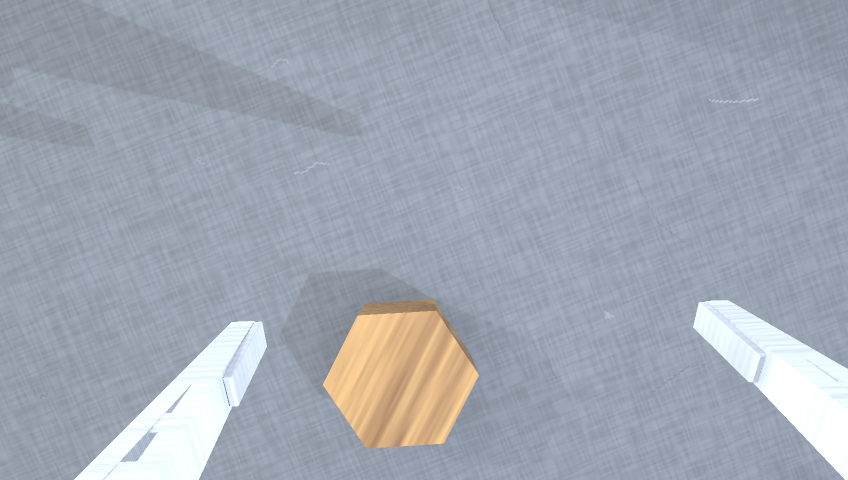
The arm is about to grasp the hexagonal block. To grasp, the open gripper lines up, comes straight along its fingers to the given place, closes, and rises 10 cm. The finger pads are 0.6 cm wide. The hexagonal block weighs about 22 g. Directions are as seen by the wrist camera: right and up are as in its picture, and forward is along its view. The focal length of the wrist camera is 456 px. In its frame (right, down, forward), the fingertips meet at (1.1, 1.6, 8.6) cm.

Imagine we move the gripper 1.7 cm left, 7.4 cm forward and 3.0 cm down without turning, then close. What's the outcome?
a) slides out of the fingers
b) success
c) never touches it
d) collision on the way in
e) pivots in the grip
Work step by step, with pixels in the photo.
Open fingertips: (291, 376) and (522, 365)
Their height above the table: 1.1 cm
Way in: clear.
The fingers overlap it by 1.1 cm from their tips.
Width at the pads: 5.1 cm
Once gripped, the pads press on it head-on.
Weight: about 22 g
Center of mass: (402, 369)
The pads can hold that.
Answer: b
